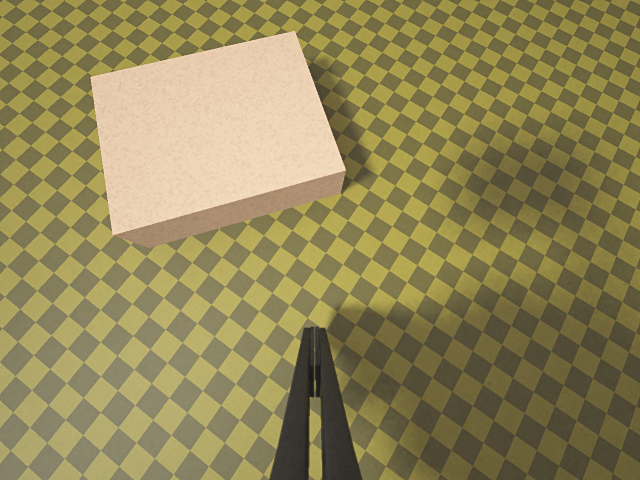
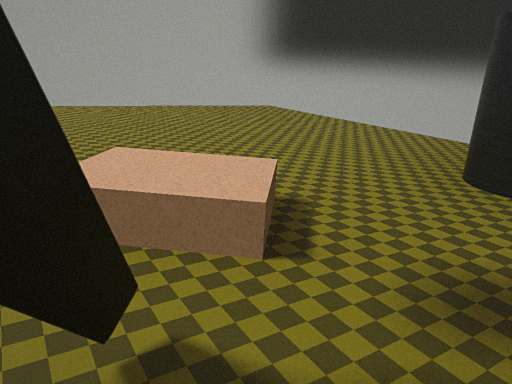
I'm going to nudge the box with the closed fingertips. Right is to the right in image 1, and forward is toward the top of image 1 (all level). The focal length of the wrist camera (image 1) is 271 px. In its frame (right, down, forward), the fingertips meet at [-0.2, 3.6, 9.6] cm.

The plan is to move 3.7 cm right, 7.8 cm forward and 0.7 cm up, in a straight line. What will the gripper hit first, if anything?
Nothing

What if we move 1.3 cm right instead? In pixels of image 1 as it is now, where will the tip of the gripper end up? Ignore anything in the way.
[350, 341]
